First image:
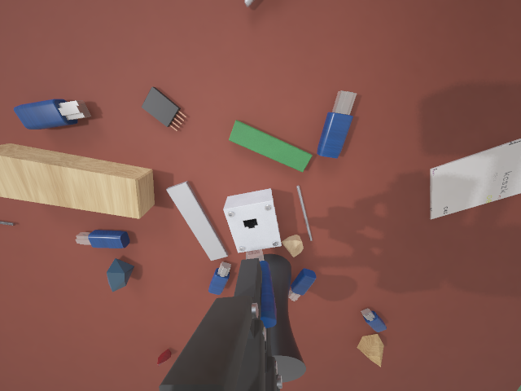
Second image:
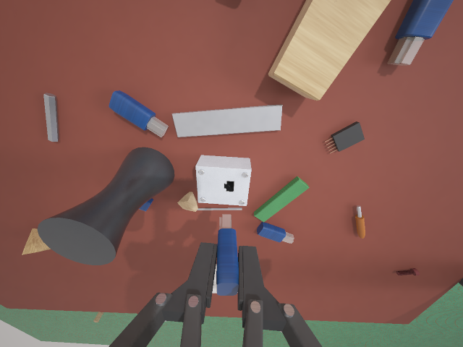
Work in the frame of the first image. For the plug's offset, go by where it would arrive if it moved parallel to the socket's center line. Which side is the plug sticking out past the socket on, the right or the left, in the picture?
right
